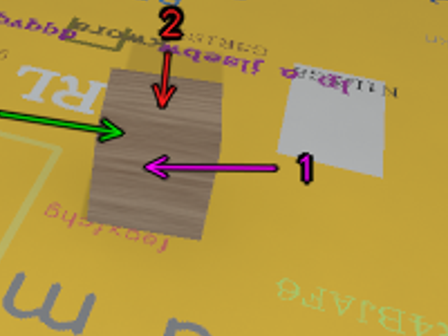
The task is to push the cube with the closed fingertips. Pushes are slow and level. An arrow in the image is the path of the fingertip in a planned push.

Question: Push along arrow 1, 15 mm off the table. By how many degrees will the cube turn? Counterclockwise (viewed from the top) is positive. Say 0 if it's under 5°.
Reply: -28

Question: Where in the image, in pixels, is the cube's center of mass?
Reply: [155, 152]

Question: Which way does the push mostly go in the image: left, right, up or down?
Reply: left

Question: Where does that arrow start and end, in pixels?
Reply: From [274, 168] to [147, 167]
